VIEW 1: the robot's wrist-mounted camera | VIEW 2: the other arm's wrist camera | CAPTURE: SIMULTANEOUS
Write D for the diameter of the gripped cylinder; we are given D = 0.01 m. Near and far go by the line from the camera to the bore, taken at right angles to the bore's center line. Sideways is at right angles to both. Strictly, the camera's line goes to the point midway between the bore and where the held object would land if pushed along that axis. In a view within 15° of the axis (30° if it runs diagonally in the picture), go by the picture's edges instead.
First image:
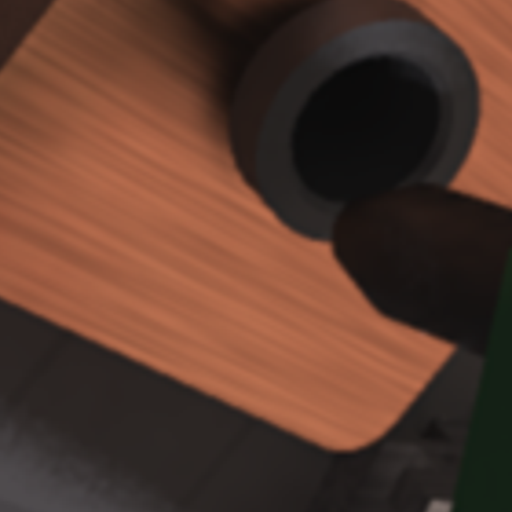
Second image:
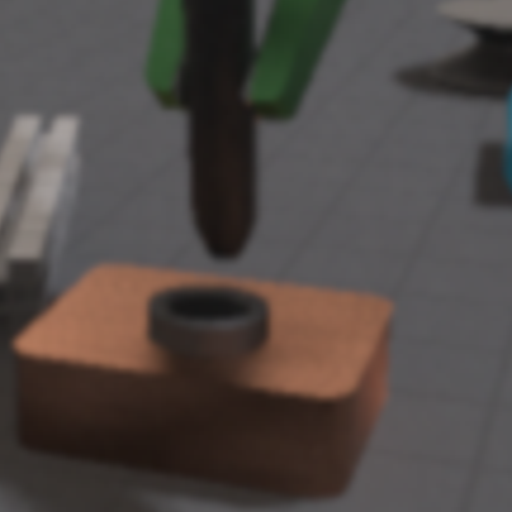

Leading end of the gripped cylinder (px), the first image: [362, 233]
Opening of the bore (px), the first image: [372, 135]
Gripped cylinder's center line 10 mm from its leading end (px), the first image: [454, 266]
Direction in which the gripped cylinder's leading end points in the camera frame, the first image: [-0.70, -0.24, 0.67]
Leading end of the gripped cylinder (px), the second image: [225, 250]
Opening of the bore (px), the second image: [208, 304]
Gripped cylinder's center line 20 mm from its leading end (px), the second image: [222, 137]
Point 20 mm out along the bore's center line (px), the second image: [212, 175]
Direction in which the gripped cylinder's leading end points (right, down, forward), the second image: [0.10, 0.78, 0.61]
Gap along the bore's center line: 7.1 mm
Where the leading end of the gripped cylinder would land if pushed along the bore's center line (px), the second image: [224, 294]
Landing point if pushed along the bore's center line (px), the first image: [318, 185]
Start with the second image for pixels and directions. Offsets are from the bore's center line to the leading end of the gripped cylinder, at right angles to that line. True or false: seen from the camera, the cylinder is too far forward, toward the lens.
False
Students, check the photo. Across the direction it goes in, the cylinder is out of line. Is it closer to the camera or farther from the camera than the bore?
Farther
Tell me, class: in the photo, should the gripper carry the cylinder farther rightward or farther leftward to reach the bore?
It should carry it farther leftward.
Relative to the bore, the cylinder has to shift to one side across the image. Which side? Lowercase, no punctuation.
left
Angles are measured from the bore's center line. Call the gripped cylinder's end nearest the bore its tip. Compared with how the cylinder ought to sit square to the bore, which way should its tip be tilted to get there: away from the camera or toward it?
Toward it
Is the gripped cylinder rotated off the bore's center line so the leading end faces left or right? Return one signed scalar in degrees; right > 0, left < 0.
3
